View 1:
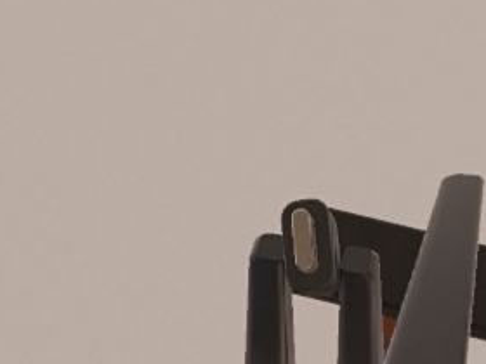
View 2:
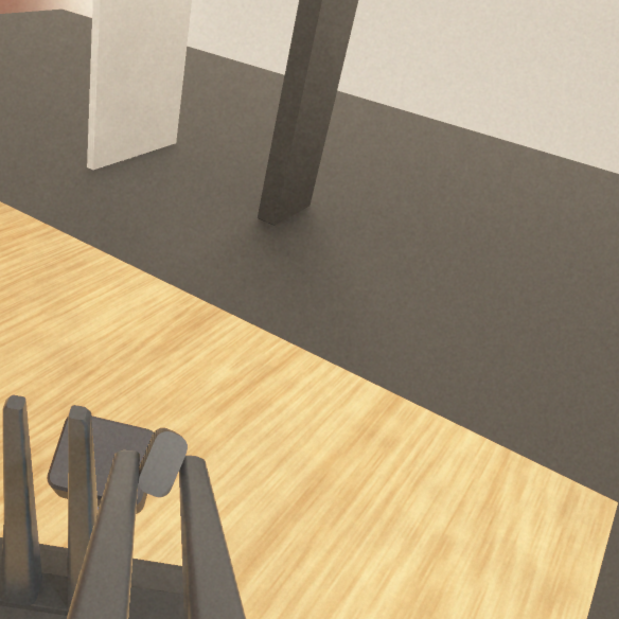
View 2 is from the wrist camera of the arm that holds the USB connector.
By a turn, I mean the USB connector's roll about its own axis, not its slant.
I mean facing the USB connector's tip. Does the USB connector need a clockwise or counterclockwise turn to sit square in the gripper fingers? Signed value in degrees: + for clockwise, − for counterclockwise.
+18

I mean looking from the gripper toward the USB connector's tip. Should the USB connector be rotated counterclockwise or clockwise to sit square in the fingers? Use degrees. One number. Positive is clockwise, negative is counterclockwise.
-18

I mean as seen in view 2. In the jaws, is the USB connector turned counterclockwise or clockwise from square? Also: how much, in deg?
18 degrees clockwise

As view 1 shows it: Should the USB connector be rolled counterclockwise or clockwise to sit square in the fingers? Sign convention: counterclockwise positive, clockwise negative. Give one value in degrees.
-18
